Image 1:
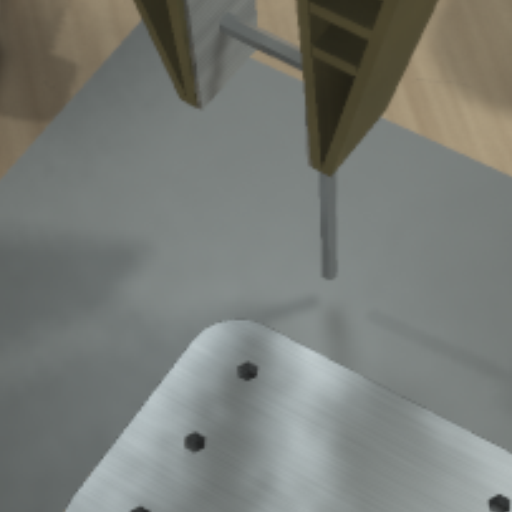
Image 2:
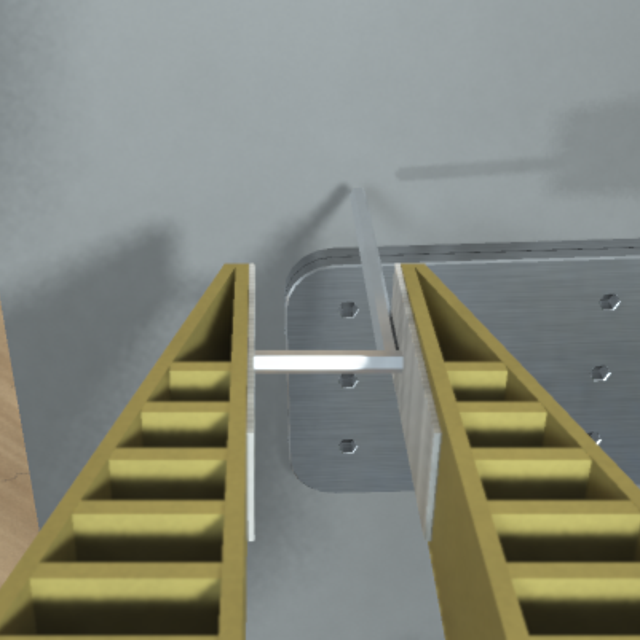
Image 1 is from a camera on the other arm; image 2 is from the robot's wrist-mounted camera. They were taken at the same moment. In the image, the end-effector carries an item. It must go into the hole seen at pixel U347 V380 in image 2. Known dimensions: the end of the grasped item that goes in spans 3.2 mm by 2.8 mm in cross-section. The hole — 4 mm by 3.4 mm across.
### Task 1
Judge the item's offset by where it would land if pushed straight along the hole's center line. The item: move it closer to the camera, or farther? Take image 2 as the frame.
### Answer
Farther

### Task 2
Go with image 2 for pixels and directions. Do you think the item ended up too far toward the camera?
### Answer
Yes

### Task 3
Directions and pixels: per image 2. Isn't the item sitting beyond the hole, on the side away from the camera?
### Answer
No

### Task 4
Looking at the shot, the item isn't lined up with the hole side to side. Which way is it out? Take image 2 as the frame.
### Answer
Right
